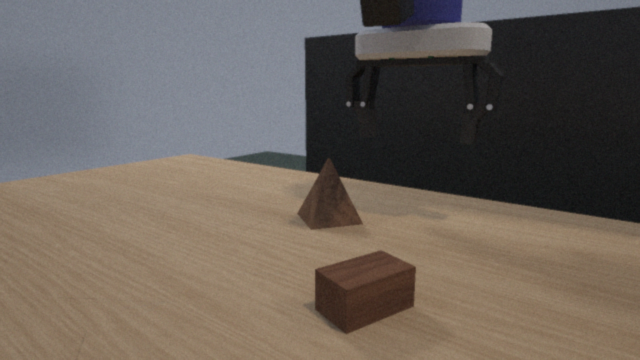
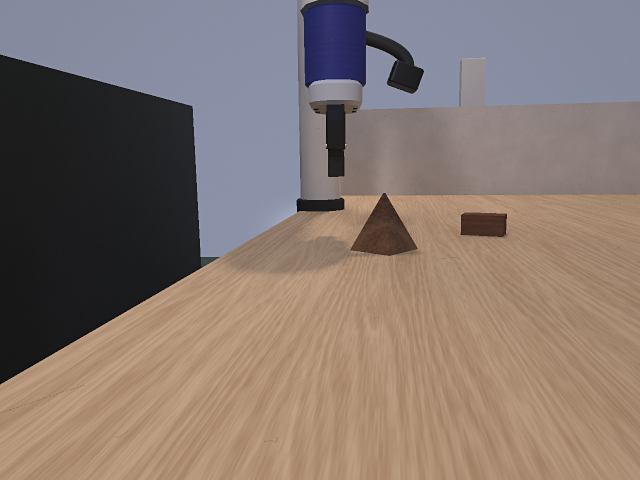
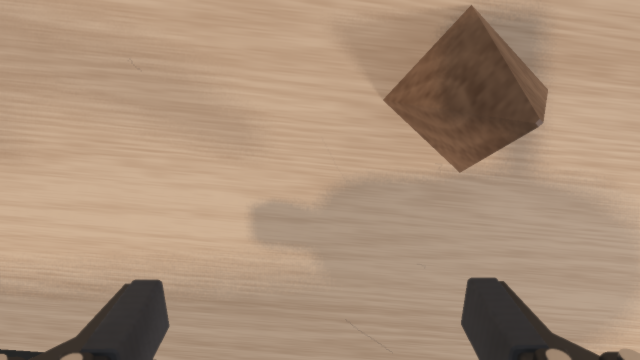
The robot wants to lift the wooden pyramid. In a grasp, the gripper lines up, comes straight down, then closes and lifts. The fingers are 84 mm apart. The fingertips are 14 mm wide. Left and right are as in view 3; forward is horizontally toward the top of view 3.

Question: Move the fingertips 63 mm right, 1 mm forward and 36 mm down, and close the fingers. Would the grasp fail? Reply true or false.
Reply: true

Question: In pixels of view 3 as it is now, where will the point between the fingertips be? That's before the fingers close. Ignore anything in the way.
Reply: [484, 236]

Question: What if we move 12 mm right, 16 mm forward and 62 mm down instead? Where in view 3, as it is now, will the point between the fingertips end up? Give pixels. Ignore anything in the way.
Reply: [344, 176]

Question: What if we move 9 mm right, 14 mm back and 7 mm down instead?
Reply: [344, 325]

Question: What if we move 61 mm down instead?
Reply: [315, 211]
